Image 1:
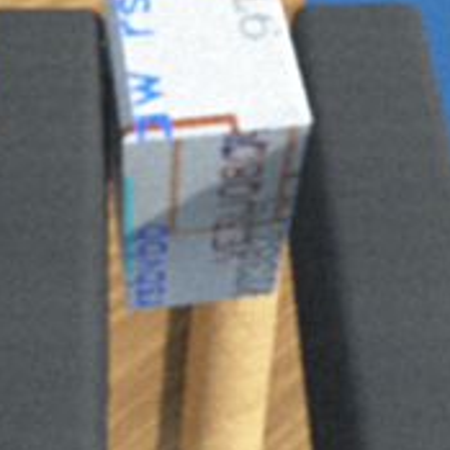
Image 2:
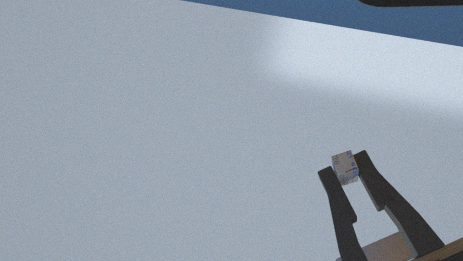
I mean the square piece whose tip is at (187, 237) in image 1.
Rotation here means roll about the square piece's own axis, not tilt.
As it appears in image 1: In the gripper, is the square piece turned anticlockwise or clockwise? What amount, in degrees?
6° anticlockwise
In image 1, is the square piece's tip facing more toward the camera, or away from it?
Away
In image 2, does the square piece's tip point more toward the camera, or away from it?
Toward
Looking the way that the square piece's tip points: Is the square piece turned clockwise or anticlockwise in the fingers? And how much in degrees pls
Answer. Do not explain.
6° anticlockwise
